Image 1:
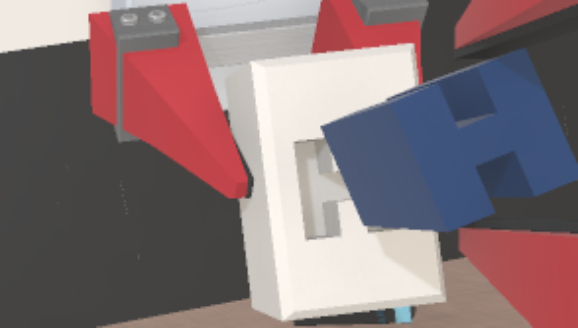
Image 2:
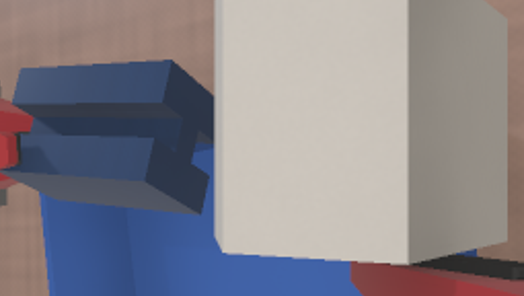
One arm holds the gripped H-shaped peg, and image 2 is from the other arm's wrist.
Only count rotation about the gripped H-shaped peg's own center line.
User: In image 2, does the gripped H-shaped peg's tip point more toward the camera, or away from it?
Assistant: toward
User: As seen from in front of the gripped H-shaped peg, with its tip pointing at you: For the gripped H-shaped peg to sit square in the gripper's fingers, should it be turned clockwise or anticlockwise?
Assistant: anticlockwise
